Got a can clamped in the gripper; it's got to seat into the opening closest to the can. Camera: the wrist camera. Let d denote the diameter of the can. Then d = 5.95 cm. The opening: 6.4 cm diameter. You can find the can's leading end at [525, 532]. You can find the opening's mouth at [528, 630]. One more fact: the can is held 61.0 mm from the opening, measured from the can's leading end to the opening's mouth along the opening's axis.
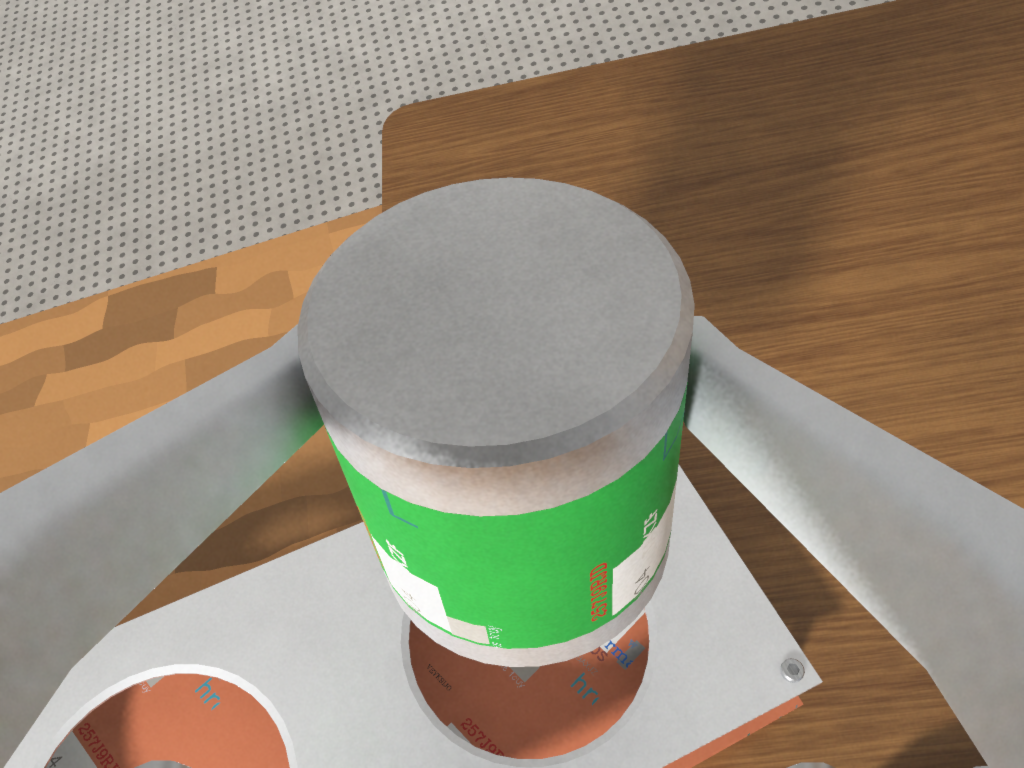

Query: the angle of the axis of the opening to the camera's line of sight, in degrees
18.7

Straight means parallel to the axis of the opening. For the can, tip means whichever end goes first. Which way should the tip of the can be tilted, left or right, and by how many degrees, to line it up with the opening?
Left, 3.0 degrees

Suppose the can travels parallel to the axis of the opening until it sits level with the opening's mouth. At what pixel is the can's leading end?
[528, 629]

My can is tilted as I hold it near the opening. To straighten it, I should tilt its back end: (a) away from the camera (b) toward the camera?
b

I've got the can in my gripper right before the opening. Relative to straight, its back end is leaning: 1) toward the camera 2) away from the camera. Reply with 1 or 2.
2

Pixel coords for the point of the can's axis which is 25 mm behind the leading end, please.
[515, 464]

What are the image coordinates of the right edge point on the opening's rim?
[648, 626]

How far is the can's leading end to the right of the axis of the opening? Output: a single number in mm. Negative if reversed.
0

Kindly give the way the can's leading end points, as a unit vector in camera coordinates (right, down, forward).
[0.08, 0.64, 0.76]

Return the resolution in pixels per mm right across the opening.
3.8

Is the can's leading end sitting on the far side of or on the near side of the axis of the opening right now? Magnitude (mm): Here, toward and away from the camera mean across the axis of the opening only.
0 mm

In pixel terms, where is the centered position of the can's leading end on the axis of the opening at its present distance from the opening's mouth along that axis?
[525, 533]
